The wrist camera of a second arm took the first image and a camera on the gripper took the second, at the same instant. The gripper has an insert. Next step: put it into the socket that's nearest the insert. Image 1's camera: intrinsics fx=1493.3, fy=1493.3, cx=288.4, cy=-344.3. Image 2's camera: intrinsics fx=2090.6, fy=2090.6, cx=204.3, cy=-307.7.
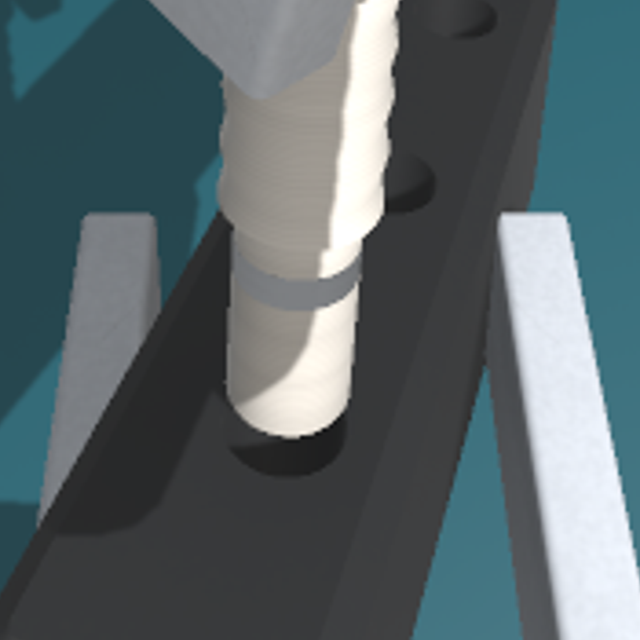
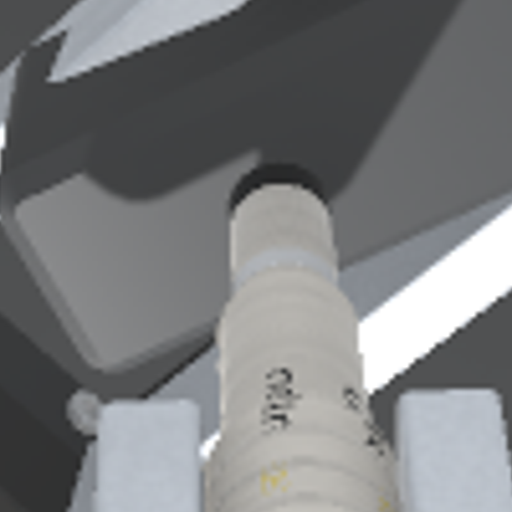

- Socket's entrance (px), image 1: (284, 424)
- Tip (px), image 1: (287, 388)
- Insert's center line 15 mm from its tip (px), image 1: (299, 207)
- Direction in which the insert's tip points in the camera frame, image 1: [-0.05, 0.94, 0.33]
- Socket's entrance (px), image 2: (278, 208)
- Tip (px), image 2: (280, 227)
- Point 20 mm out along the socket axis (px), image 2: (288, 339)
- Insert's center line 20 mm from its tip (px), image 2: (290, 363)
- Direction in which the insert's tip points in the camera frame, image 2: [0.00, -0.26, 0.96]
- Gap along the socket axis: 3.2 mm
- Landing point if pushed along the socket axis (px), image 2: (279, 208)
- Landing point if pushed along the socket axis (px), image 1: (285, 424)
